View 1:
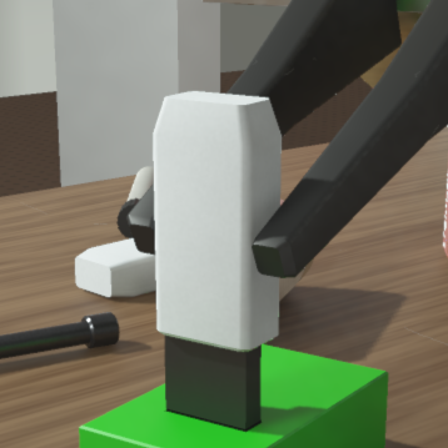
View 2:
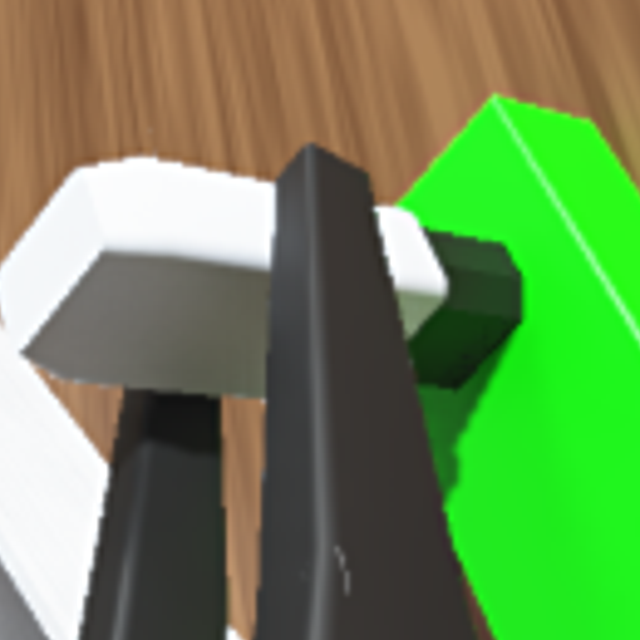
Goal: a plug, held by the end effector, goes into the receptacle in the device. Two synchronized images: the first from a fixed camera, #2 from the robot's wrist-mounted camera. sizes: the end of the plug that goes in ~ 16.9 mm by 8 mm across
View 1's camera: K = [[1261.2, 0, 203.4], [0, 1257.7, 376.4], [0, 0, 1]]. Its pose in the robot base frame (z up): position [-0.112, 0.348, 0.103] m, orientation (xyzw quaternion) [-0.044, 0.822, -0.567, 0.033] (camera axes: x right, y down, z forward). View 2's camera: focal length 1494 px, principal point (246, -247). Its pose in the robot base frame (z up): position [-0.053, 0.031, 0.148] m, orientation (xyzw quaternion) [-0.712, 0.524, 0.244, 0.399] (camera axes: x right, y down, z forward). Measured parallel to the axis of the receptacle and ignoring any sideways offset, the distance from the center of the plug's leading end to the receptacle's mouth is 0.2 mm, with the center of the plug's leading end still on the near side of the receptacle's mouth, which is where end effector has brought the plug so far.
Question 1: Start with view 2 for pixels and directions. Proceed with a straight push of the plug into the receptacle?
Yes. It's lined up and straight, so slide it straight in.
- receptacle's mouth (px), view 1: (217, 413)
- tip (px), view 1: (217, 412)
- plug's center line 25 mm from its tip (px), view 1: (217, 276)
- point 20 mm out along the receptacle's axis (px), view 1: (217, 306)
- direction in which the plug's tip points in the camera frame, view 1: [0.01, 0.93, 0.36]
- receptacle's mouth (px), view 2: (472, 323)
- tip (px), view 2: (472, 323)
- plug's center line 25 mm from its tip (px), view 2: (301, 298)
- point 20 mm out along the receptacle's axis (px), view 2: (338, 303)
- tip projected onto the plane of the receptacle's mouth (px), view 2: (473, 323)
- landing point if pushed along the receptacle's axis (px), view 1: (217, 413)
